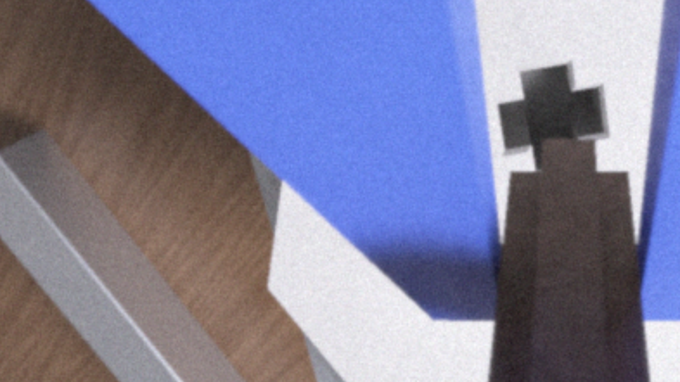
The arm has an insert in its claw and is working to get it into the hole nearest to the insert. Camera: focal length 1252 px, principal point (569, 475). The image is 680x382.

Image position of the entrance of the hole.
(551, 120)
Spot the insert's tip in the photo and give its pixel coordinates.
(569, 193)
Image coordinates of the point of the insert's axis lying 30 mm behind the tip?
(569, 342)
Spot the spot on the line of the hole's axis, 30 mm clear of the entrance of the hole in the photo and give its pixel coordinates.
(575, 221)
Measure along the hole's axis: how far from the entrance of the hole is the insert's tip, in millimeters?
27 mm
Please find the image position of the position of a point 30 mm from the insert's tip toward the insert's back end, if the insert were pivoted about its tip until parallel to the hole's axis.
(604, 338)
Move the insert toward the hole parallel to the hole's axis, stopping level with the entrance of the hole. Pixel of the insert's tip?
(548, 104)
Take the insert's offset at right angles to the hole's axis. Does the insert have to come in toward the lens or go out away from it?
out
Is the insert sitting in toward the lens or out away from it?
in
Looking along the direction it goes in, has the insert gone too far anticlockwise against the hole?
No
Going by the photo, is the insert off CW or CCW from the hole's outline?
It's off 8° CW.
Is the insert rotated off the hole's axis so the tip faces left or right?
right
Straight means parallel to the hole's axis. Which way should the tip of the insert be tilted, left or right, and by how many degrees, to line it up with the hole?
Left, 5 degrees
